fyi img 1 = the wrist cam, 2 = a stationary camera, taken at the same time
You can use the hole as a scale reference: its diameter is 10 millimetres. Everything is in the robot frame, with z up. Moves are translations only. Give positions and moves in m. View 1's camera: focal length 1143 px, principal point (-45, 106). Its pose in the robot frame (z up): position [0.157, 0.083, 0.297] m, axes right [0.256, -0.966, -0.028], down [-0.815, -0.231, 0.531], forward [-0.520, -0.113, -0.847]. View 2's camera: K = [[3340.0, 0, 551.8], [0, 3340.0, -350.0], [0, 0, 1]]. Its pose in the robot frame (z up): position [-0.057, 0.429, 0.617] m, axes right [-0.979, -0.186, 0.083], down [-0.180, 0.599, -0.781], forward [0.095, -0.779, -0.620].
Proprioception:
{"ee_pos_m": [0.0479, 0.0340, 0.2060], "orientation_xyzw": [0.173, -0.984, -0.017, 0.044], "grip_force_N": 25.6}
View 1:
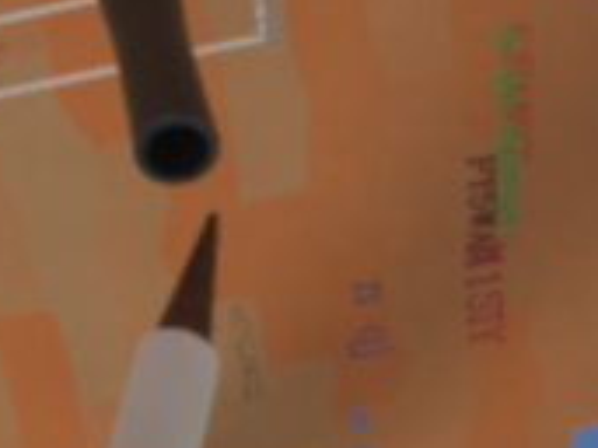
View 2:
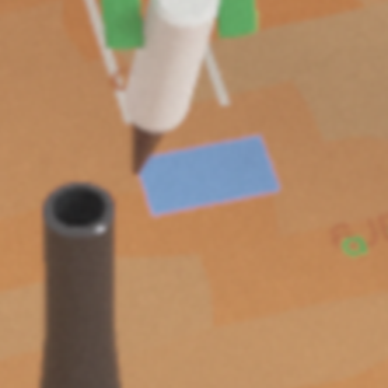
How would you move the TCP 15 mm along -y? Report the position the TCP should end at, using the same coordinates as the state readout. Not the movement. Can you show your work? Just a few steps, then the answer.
Now at [0.0479, 0.0340, 0.2060]
Move by [0.0000, -0.0150, 0.0000]
x: 0.0479 + 0.0000 = 0.0479
y: 0.0340 - 0.0150 = 0.0190
z: 0.2060 + 0.0000 = 0.2060
Final answer: [0.0479, 0.0190, 0.2060]

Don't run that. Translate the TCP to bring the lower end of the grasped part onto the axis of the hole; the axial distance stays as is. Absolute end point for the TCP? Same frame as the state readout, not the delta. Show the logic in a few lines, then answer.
Now at [0.0479, 0.0340, 0.2060]
Move by [0.0084, 0.0088, 0.0000]
x: 0.0479 + 0.0084 = 0.0563
y: 0.0340 + 0.0088 = 0.0428
z: 0.2060 + 0.0000 = 0.2060
Final answer: [0.0563, 0.0428, 0.2060]
